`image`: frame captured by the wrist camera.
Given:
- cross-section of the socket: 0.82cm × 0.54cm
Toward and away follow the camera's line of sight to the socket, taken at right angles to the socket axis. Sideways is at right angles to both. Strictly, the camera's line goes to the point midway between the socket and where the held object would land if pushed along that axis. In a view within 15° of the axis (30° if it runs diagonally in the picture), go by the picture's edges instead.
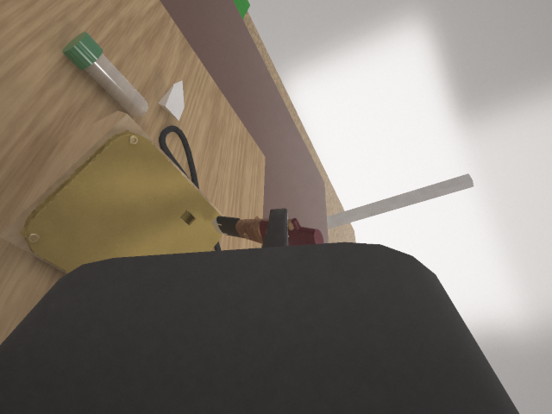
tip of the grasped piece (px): (216, 224)
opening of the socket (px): (188, 217)
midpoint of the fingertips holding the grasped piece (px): (281, 232)
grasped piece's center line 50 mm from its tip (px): (291, 235)
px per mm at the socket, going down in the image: 1.9
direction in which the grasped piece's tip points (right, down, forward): [-0.80, -0.07, 0.59]
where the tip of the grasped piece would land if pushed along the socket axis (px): (206, 218)
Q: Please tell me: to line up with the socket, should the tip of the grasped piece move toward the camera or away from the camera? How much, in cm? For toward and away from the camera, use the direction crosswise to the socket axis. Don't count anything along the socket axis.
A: toward, 1.08 cm
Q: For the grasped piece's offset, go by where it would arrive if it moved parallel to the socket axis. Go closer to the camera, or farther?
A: Closer.
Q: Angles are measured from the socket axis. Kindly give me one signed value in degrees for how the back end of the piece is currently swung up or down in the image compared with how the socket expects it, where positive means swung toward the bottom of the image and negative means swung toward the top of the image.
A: -16°
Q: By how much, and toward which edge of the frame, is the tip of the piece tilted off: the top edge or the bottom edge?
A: 16° toward the bottom edge
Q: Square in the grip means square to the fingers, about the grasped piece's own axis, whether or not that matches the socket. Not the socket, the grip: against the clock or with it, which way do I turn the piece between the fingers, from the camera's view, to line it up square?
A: with
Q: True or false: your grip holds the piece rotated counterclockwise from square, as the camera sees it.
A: True
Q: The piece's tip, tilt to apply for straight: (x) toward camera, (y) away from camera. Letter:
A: y
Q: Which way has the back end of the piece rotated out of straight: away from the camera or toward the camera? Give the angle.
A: Away from the camera, 3°
